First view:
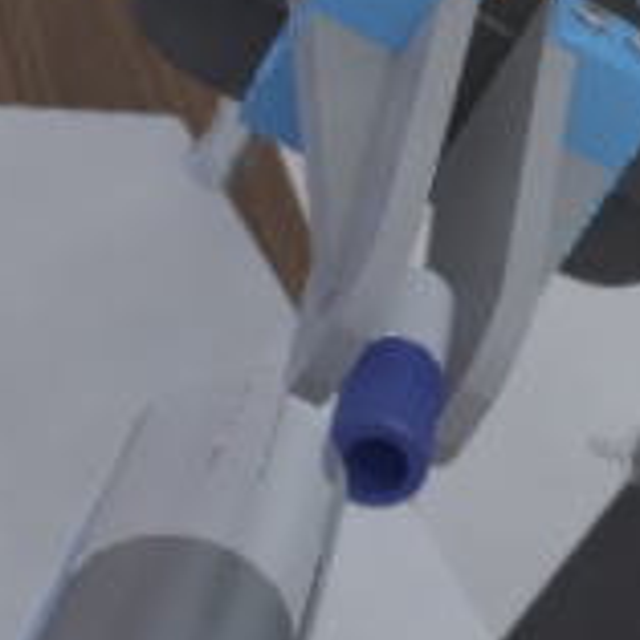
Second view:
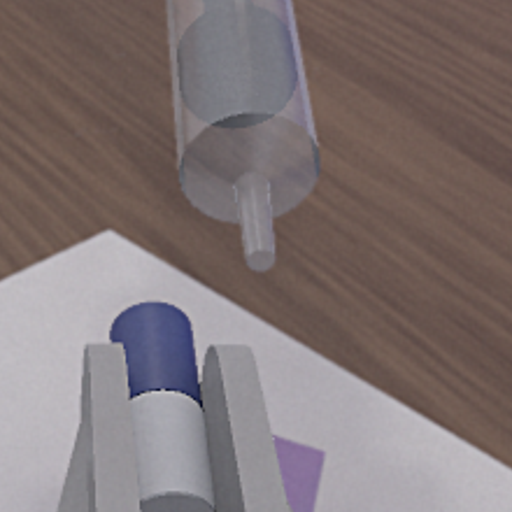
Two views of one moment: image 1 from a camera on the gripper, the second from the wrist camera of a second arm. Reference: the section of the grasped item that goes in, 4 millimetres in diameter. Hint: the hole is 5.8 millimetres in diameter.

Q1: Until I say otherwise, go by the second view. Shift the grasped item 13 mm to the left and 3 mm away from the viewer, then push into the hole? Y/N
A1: No. Swing the grasped item's back end 2 deg to the left and 2 deg away from the viewer, pivoting on its leading end. Then make that move, and guide it straight in.

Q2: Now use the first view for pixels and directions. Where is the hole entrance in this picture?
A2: (374, 465)

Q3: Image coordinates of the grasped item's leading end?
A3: (268, 381)

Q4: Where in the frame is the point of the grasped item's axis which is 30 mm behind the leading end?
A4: (187, 599)

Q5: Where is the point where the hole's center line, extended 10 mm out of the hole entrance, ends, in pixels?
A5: (360, 536)

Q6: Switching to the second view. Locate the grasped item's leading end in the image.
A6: (260, 260)

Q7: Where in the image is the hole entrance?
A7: (150, 330)

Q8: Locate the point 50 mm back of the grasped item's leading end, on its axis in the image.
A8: (229, 12)

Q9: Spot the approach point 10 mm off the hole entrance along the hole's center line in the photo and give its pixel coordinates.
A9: (144, 272)

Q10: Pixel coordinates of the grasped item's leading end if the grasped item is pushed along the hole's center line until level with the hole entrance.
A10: (266, 290)

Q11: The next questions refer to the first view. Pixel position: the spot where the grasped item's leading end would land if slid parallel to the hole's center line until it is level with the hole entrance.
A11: (279, 348)

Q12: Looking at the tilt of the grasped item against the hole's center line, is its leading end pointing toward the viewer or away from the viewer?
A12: away

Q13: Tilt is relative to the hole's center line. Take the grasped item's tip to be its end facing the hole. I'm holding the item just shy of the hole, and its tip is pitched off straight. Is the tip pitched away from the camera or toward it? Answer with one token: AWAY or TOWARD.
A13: AWAY
